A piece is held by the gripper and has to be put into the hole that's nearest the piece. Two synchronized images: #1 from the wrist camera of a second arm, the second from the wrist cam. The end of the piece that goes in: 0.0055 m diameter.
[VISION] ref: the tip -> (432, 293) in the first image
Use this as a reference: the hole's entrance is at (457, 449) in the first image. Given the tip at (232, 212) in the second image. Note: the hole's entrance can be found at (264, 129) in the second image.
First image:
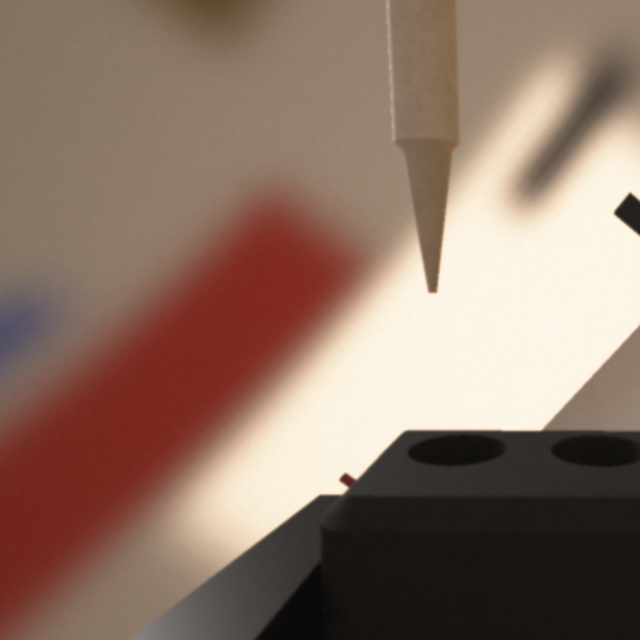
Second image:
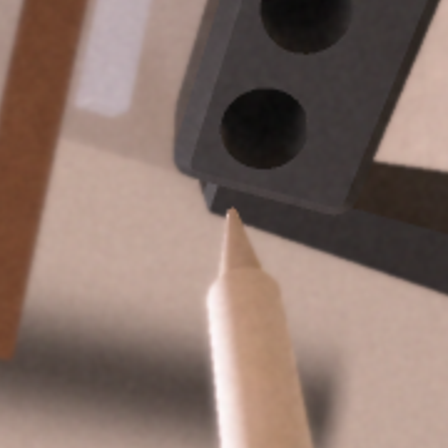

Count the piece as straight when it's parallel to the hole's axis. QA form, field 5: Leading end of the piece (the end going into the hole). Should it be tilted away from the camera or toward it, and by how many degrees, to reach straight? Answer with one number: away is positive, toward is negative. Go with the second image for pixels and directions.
1.9°

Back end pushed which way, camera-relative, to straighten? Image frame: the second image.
Toward the camera.

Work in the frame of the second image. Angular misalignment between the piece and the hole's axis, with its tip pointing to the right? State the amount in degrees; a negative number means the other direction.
-2.5

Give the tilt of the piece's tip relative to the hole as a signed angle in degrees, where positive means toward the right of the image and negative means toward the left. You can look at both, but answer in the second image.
-2.5°

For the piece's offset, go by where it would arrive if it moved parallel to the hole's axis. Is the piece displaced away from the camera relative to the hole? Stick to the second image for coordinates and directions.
Yes

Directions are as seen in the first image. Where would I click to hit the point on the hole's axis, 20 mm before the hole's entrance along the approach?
(456, 274)

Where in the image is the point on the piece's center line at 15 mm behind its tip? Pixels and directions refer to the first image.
(427, 161)

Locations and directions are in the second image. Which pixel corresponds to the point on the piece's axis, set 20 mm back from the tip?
(247, 316)

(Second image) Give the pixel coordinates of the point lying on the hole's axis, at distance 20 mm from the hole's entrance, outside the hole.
(274, 204)

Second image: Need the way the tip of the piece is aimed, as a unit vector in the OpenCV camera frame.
[-0.09, -0.55, 0.83]

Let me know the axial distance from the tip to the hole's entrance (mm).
18

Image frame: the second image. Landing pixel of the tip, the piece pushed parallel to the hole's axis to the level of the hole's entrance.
(228, 145)

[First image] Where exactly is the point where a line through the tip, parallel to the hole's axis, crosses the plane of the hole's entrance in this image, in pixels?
(434, 438)

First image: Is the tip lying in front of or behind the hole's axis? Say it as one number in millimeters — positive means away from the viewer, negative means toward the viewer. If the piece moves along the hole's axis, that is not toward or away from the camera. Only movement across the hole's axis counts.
4
